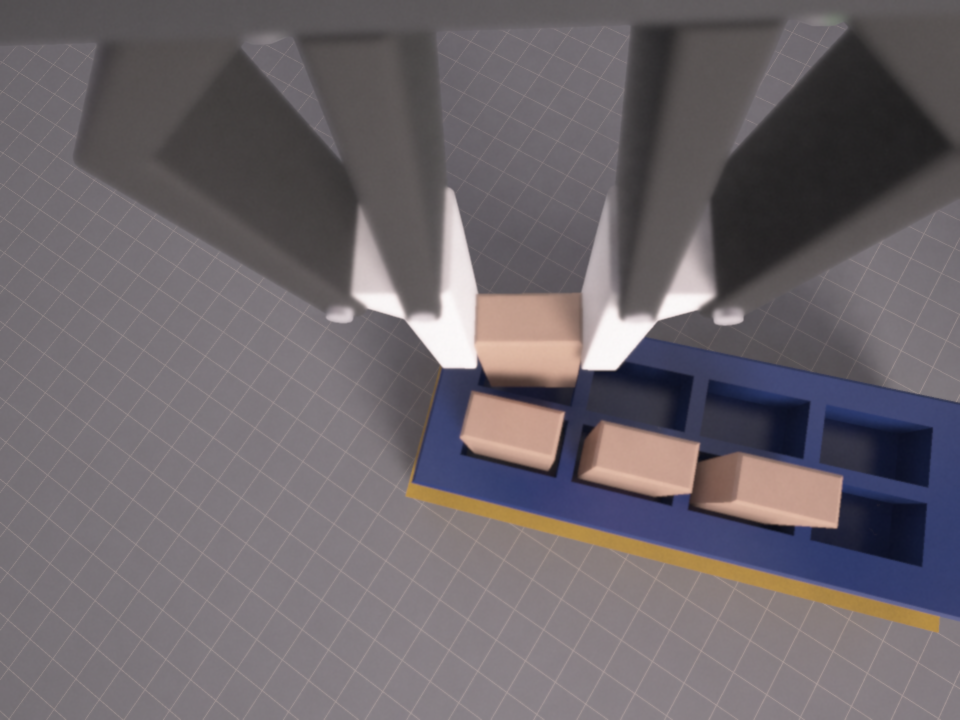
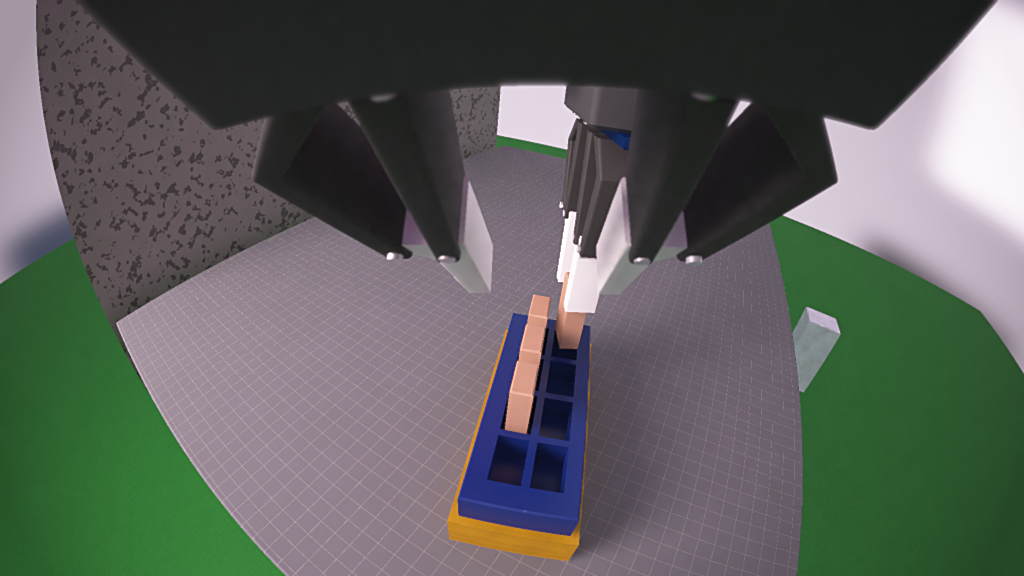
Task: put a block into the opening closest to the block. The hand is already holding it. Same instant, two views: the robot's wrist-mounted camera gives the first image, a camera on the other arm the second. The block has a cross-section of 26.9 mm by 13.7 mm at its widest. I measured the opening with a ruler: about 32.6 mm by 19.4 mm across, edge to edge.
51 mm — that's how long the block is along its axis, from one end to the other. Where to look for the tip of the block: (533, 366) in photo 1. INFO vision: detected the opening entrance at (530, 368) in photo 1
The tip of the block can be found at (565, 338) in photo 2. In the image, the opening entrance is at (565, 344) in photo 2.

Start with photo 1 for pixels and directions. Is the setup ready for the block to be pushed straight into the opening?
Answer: Not yet. Turn the block 12 degrees clockwise, as seen from its tail end. Then slide it straight in.
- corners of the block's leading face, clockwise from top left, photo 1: (495, 349), (571, 349), (571, 384), (494, 384)
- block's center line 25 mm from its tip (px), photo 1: (530, 346)
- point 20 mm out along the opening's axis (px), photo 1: (530, 354)
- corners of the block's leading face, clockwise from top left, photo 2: (556, 328), (570, 328), (575, 348), (560, 348)
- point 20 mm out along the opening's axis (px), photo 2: (569, 324)
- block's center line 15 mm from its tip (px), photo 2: (569, 322)
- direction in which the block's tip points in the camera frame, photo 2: [-0.09, 0.85, 0.52]
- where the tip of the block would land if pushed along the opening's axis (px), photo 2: (564, 345)
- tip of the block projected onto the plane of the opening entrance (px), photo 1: (532, 371)
